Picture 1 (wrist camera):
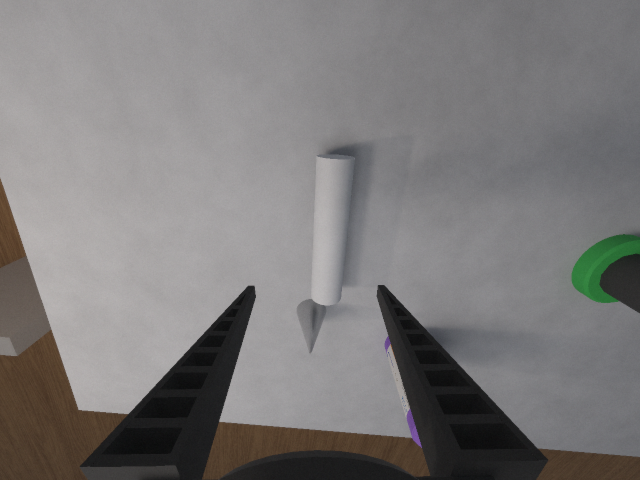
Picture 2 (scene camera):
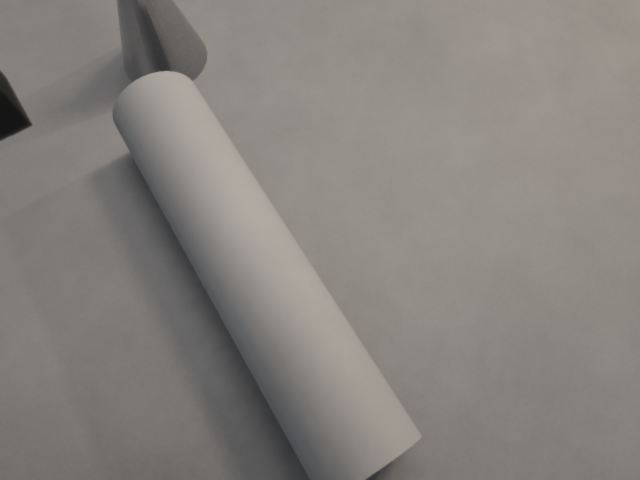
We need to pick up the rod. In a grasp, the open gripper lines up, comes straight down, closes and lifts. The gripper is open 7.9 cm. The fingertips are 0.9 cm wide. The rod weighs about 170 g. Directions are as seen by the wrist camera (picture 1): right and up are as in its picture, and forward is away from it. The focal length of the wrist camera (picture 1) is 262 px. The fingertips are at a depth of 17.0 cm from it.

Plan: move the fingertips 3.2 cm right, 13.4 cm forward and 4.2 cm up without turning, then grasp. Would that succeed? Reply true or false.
true
